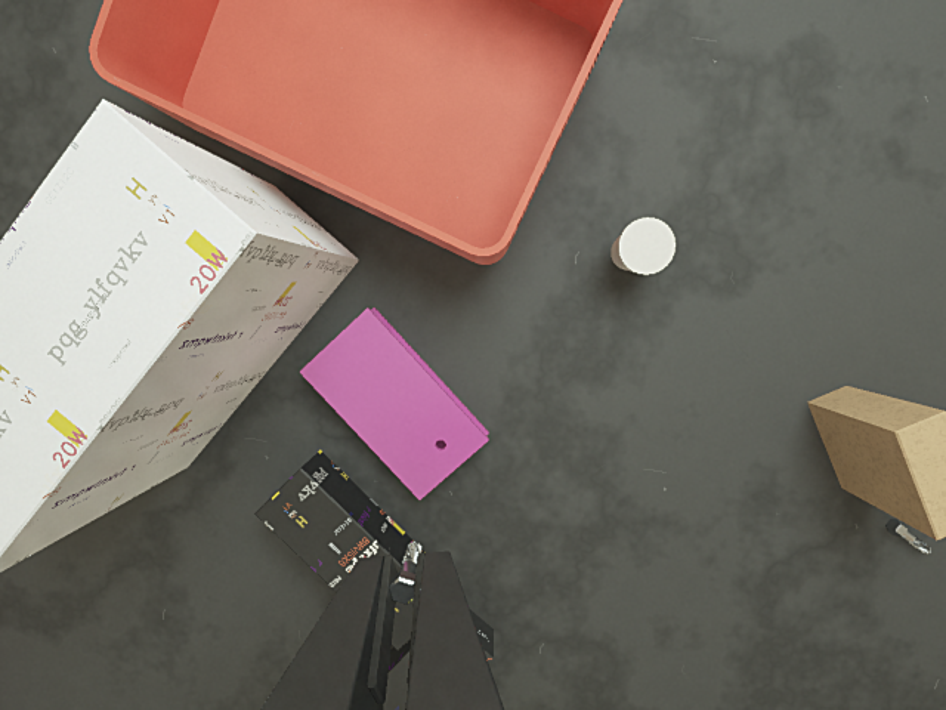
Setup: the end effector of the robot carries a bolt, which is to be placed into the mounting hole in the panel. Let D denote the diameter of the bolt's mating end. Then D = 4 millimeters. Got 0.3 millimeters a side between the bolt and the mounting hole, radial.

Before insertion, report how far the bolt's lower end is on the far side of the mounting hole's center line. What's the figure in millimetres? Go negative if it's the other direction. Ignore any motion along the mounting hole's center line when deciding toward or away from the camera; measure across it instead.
6
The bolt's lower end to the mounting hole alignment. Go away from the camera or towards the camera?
Towards
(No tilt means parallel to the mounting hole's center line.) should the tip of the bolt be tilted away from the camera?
yes
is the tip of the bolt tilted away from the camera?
no
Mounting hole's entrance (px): (440, 445)
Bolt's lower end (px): (414, 548)
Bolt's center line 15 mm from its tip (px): (405, 582)
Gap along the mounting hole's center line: 75 mm
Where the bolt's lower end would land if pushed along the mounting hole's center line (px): (441, 460)
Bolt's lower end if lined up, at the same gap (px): (412, 525)
